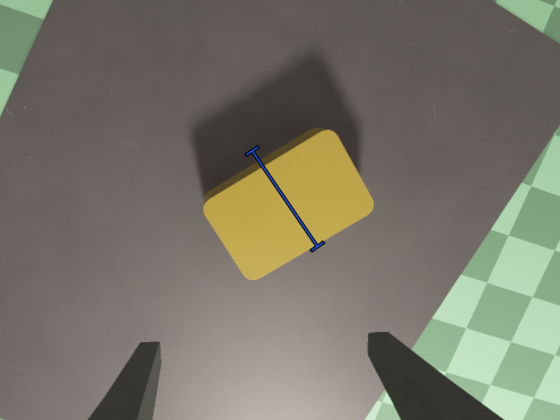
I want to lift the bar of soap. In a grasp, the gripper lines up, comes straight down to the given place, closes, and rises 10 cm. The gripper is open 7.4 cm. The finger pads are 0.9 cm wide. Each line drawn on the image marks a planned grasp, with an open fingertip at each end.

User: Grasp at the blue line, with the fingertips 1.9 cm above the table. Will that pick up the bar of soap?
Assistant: Yes
